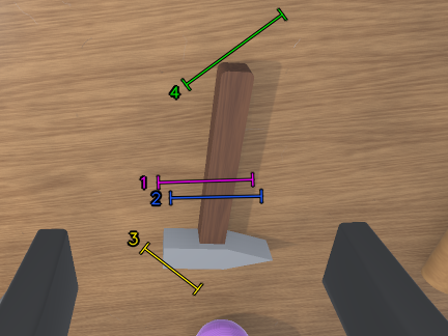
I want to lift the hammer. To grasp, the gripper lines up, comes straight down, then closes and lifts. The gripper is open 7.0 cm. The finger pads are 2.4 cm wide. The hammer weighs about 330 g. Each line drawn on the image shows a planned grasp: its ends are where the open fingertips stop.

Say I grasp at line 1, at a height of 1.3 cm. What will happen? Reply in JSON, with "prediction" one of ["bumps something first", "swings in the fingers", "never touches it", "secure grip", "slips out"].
{"prediction": "secure grip"}
